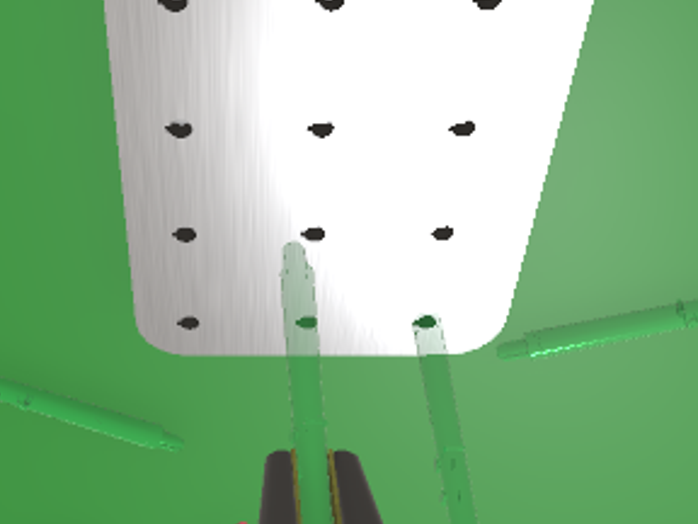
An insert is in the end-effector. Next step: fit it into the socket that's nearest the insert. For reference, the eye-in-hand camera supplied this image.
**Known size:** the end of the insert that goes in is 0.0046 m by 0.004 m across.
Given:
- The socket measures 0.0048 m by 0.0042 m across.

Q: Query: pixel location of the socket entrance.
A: (314, 234)
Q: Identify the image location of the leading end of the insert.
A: (294, 245)
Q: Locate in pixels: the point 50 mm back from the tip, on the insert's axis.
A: (312, 476)
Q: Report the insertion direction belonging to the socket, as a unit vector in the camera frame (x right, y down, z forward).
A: [-0.01, -0.69, 0.72]
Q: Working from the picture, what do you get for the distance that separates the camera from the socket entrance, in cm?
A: 20.5 cm
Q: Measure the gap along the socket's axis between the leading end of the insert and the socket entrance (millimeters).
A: 3 mm
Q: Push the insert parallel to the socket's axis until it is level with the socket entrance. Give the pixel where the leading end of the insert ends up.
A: (293, 235)
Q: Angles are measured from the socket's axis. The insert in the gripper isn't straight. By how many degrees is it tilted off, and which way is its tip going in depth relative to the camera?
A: 5°, tip toward the camera
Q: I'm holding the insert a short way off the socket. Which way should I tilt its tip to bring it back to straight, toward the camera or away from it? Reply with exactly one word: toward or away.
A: away
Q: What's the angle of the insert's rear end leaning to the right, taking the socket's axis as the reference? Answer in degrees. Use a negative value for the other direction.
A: 0
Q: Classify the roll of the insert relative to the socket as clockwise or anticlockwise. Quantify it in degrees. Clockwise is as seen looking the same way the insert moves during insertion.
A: Hard to tell from this view: probably between 36° clockwise and 2° clockwise. A closer look or another angle would help.
